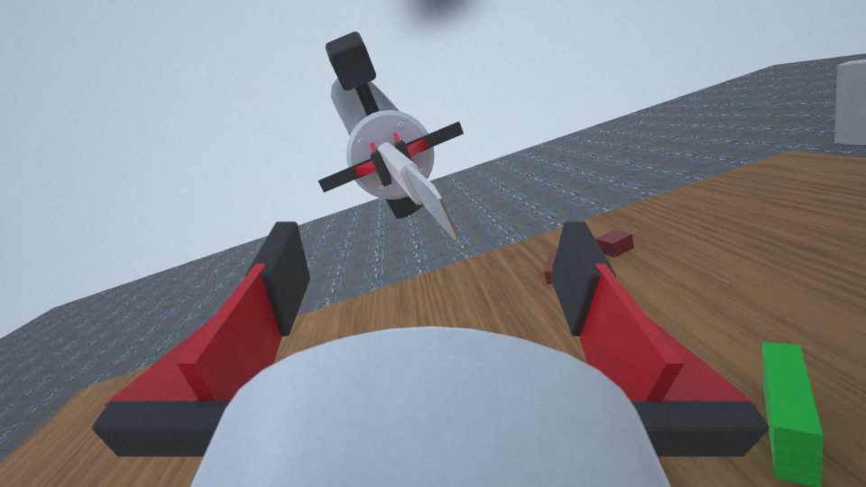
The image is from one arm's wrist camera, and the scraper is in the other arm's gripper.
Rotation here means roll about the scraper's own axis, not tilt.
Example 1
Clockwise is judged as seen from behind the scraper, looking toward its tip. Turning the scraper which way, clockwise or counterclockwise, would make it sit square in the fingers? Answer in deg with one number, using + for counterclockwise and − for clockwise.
4
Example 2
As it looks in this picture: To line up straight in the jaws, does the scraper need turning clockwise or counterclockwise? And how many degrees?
4° clockwise
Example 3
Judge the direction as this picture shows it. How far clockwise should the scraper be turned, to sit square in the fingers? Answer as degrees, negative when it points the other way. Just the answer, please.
4
